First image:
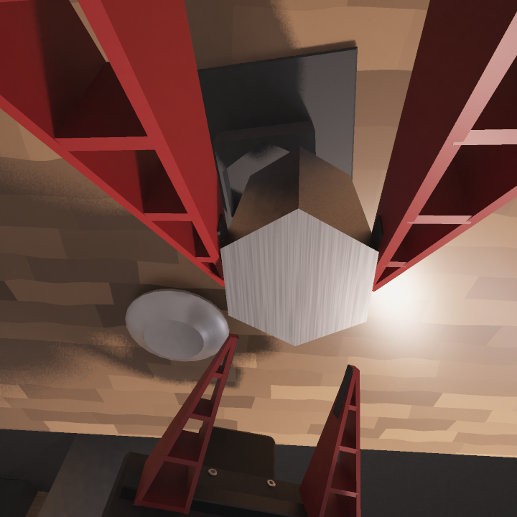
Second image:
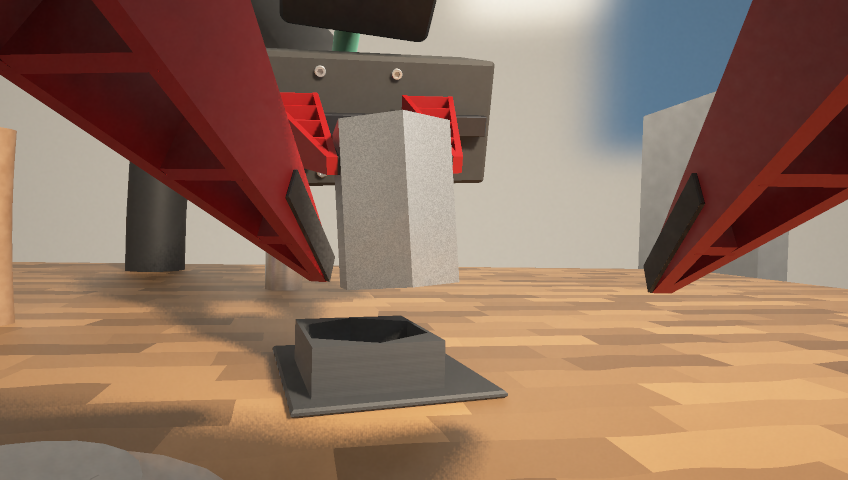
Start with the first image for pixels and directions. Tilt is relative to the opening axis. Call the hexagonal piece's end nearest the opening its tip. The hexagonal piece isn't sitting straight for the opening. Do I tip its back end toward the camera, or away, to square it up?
Away
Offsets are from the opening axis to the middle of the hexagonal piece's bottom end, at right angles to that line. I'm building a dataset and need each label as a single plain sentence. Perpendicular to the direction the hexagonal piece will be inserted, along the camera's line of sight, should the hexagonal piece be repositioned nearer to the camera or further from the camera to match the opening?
It should be repositioned further from the camera.
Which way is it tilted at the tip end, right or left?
right
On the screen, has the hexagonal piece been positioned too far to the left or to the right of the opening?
It has been positioned too far to the right.
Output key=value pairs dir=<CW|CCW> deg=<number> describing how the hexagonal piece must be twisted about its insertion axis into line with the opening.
dir=CCW deg=5
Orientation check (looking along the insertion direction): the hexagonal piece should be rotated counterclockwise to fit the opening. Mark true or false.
True
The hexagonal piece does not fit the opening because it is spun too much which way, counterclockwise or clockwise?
clockwise
